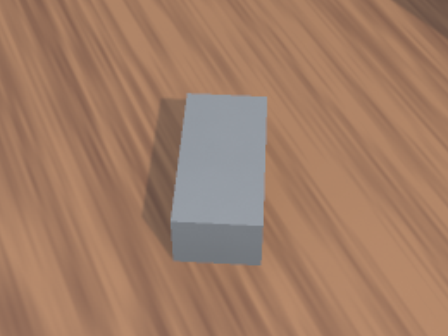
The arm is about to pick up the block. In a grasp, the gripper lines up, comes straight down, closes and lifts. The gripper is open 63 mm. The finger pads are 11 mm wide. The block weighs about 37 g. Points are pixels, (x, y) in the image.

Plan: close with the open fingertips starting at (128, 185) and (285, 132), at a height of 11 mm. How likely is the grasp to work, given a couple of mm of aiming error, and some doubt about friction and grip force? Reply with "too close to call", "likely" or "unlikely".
likely
